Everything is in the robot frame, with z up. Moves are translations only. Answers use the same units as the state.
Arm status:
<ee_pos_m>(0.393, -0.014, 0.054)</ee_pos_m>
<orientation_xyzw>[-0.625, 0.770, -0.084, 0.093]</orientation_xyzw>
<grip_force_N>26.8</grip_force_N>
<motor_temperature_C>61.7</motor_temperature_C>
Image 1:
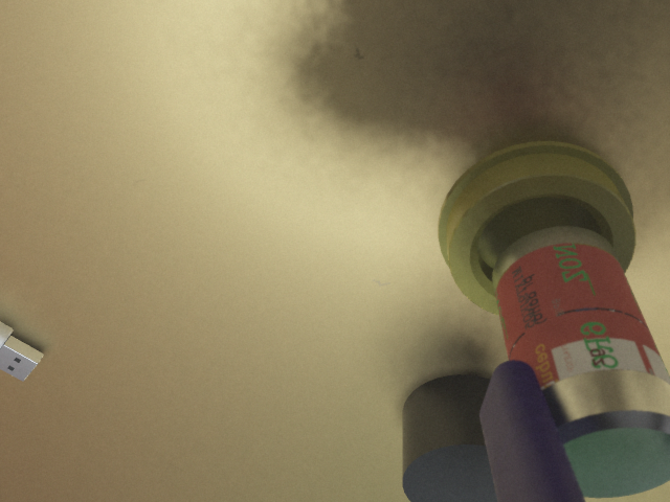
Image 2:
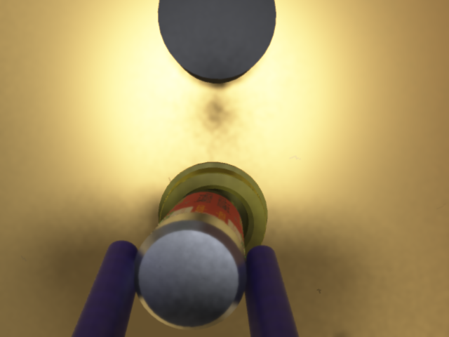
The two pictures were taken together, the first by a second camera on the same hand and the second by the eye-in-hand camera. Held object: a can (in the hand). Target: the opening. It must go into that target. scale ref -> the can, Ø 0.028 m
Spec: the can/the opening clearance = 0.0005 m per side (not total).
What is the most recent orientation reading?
[-0.625, 0.770, -0.084, 0.093]
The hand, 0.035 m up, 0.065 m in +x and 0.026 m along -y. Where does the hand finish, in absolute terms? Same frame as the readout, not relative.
(0.458, -0.040, 0.089)
